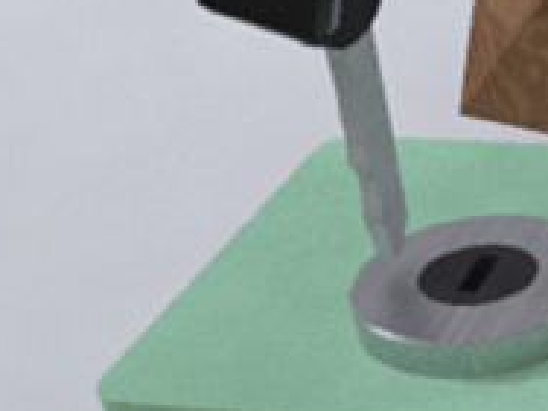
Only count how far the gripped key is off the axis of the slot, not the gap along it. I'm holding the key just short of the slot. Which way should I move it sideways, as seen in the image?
Right.
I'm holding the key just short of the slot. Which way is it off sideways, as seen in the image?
Left.
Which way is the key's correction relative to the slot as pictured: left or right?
Right
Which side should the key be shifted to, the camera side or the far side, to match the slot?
The camera side, 4.9 mm.
